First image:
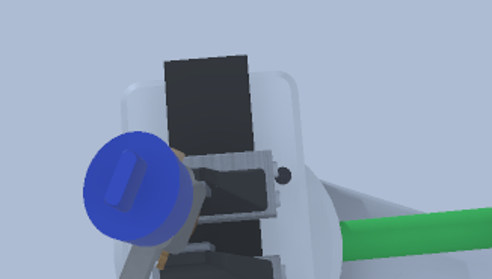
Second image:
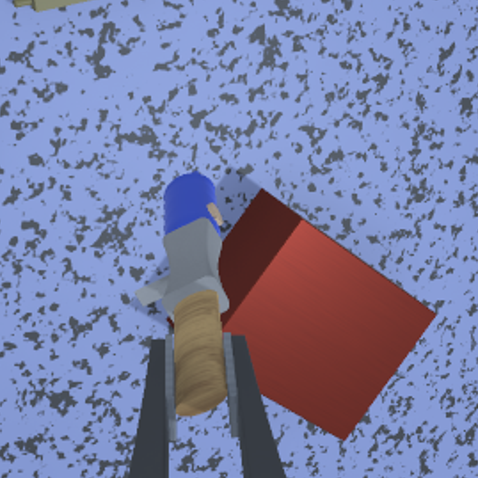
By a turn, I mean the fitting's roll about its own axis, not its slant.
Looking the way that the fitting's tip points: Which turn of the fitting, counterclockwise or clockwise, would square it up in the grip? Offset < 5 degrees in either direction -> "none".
clockwise

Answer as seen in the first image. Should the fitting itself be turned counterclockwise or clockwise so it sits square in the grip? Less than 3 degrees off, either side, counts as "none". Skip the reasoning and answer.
counterclockwise
